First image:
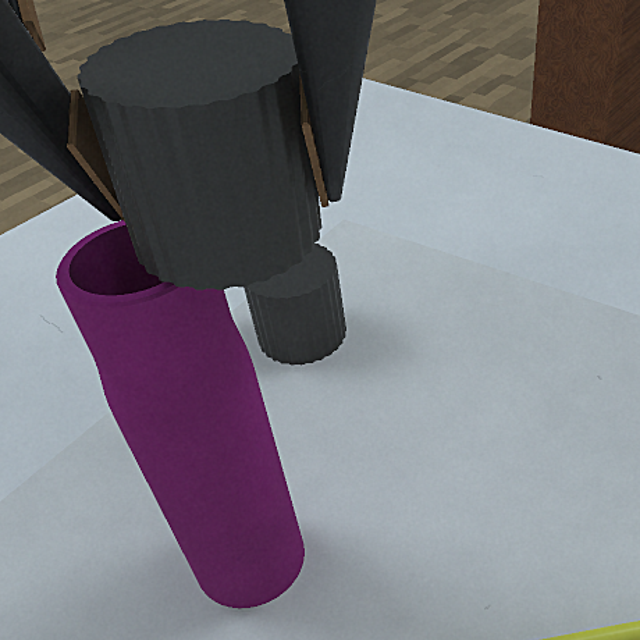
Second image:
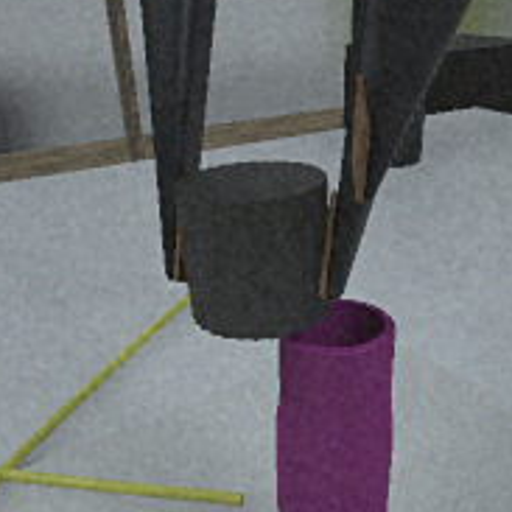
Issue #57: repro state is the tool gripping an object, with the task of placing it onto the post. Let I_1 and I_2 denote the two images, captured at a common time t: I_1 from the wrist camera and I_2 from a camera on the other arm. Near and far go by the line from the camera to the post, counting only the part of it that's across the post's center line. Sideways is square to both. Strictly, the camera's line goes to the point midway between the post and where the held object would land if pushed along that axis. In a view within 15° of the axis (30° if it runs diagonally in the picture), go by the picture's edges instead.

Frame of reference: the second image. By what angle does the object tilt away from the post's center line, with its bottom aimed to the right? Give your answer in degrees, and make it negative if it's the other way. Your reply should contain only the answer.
2
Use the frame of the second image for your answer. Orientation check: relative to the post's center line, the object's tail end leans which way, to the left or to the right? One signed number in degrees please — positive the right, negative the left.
-2
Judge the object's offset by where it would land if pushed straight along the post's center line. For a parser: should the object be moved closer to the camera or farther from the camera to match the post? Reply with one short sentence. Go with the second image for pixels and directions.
It should be moved closer to the camera.
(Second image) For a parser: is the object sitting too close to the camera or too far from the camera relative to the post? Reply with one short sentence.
It is too far from the camera.
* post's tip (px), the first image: x=132, y=256
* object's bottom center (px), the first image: x=229, y=233
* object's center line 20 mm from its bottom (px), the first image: x=206, y=127
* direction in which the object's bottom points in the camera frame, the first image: [0.04, 0.69, 0.72]
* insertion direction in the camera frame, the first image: [0.08, 0.69, 0.72]
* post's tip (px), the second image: x=336, y=323
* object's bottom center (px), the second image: x=261, y=307
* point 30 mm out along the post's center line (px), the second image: x=339, y=198
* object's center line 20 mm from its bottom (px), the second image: x=254, y=227
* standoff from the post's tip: 2 mm
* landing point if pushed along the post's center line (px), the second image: x=262, y=316
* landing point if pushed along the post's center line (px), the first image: x=232, y=244
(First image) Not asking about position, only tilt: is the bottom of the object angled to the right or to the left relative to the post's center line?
left
